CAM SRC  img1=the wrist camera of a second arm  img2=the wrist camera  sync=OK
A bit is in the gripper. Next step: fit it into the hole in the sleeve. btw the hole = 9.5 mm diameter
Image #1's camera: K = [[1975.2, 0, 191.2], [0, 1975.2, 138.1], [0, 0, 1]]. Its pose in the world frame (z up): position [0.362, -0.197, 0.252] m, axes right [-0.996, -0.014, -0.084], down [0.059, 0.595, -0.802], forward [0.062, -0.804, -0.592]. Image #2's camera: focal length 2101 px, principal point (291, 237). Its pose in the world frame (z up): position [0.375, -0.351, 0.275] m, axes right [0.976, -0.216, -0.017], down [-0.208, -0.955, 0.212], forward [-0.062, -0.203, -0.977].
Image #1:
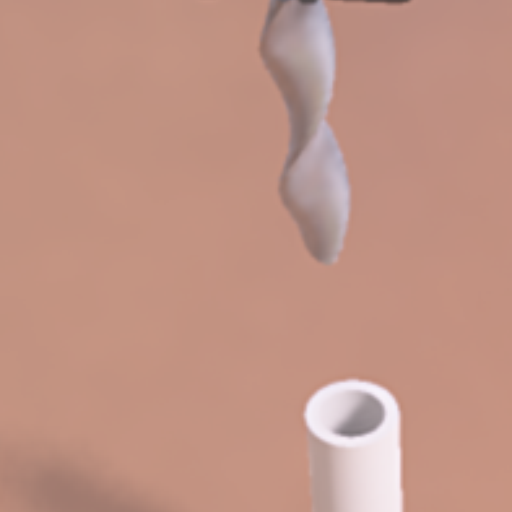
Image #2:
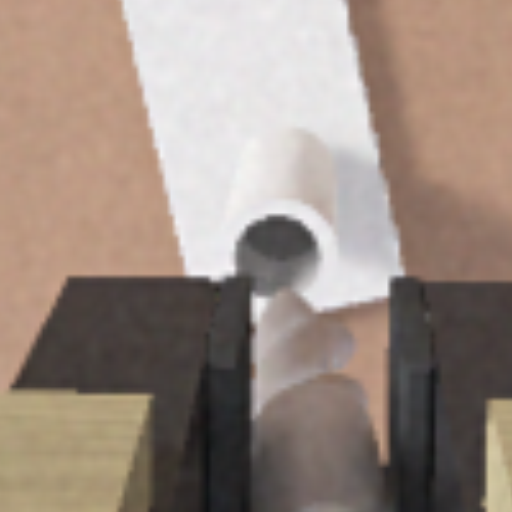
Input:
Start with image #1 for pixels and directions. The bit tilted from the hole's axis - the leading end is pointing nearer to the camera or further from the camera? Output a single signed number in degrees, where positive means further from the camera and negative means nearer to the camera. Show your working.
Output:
Leading end at (320, 242)
30 mm back along its center line: (298, 65)
If it were straight, that would be at (308, 55)
The difference has a component of 9.1 px nearer to the camera
At about 4.58 px/mm, that's 9.1 / 4.58 = 2.0 mm
Its rear end leans asin(2.0 / 30) = 4° that way, so its leading end points further from the camera
=> 4
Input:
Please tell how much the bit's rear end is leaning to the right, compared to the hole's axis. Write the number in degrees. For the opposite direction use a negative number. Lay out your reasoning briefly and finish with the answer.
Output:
Leading end at (320, 242)
30 mm back along its center line: (298, 65)
If it were straight, that would be at (308, 55)
The difference has a component of 10.5 px to the left
At about 8.13 px/mm, that's 10.5 / 8.13 = 1.3 mm
Its rear end leans asin(1.3 / 30) = 2° that way, so its leading end points to the right
=> -2
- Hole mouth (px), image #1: (351, 413)
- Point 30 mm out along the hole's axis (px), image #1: (343, 250)
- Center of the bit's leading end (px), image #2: (303, 332)
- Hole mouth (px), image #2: (277, 257)
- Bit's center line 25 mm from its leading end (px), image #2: (308, 388)
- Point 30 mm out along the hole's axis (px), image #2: (269, 328)
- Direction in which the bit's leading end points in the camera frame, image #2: [-0.01, -0.14, 0.99]
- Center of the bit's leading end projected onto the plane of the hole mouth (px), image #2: (306, 258)
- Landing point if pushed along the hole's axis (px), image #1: (330, 410)
